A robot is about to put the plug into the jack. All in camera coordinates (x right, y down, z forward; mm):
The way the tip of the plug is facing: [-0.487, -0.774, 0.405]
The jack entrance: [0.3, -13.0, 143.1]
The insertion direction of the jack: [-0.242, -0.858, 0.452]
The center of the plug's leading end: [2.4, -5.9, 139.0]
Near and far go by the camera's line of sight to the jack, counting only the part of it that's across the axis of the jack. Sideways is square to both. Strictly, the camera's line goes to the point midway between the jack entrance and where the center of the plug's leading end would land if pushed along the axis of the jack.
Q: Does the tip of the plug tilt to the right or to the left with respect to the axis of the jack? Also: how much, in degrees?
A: left, 15 degrees
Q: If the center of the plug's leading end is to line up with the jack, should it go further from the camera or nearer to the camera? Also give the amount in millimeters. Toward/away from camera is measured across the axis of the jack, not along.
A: further, 0.3 mm
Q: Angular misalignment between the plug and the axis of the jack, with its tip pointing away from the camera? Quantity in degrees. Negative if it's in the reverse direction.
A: -3
